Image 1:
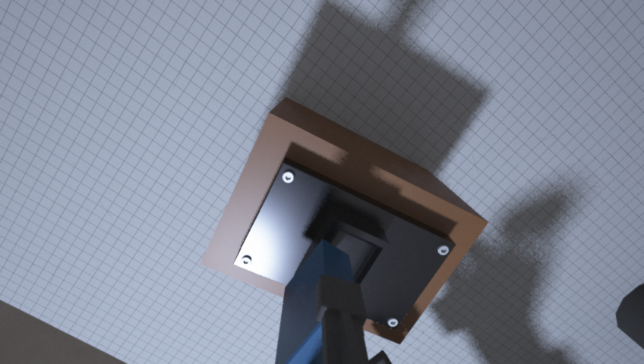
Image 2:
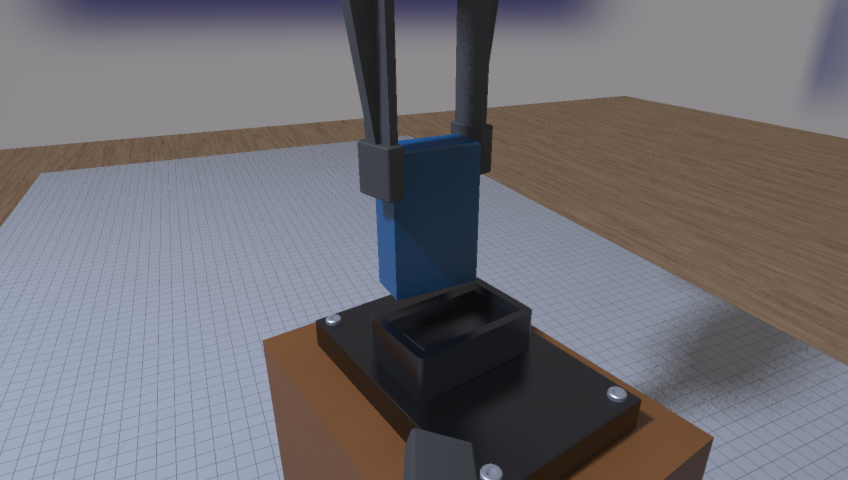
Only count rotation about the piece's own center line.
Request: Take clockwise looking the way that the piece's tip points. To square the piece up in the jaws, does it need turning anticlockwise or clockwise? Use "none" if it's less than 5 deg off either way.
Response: anticlockwise
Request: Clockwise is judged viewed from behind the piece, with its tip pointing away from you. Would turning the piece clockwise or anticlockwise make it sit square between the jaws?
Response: anticlockwise
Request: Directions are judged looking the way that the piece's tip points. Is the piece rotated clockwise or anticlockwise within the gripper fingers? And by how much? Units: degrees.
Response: clockwise, 16 deg
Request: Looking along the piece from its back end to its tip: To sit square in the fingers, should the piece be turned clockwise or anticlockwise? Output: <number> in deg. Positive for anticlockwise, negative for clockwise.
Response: 16
